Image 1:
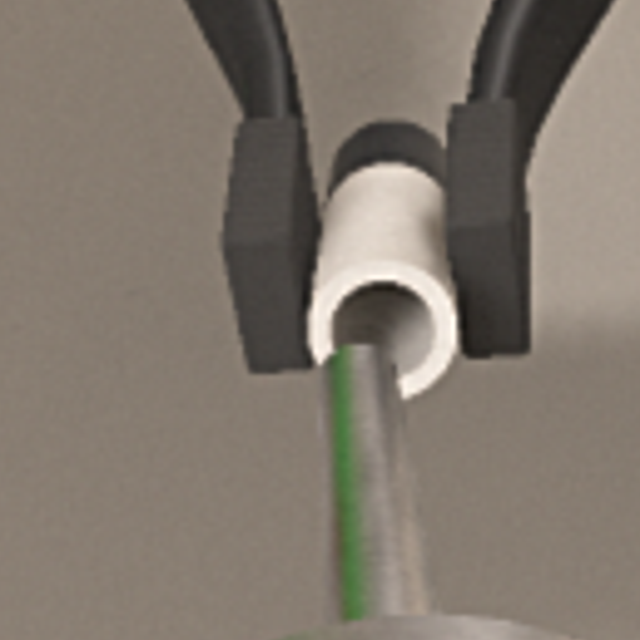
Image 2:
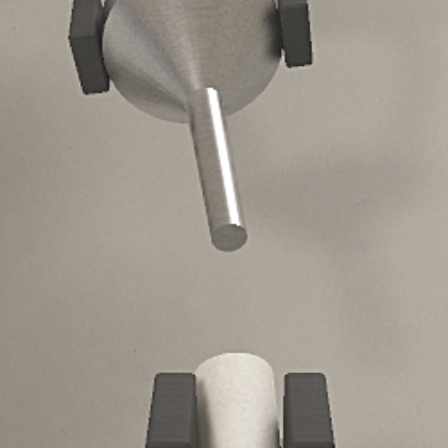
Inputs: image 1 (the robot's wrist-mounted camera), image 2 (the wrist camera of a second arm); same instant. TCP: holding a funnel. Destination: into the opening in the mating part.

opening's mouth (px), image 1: (382, 330)
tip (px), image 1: (357, 380)
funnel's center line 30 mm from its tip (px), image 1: (379, 593)
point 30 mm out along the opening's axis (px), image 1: (374, 463)
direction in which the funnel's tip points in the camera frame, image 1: [-0.05, -0.48, 0.88]
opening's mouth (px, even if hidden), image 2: (233, 376)
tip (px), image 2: (229, 237)
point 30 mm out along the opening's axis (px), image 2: (222, 230)
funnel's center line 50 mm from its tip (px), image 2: (200, 80)
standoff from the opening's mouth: 24.2 mm
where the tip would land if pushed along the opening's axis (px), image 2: (239, 359)
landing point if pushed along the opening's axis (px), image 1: (366, 280)
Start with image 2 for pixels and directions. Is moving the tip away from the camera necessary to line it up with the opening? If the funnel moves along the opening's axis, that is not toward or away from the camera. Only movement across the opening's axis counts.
yes
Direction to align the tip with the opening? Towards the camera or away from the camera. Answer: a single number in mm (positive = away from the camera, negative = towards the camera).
+4.3
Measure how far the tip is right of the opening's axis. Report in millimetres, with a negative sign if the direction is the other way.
+1.1
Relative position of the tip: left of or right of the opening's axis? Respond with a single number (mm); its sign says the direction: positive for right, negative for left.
+1.1
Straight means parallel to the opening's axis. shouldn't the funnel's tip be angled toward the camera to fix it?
no
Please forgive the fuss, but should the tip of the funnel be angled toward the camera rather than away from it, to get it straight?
No
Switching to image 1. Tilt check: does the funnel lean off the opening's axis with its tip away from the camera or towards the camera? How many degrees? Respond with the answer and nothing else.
towards, 7°
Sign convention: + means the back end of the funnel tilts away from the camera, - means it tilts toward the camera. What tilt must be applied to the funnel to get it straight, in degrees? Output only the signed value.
-7
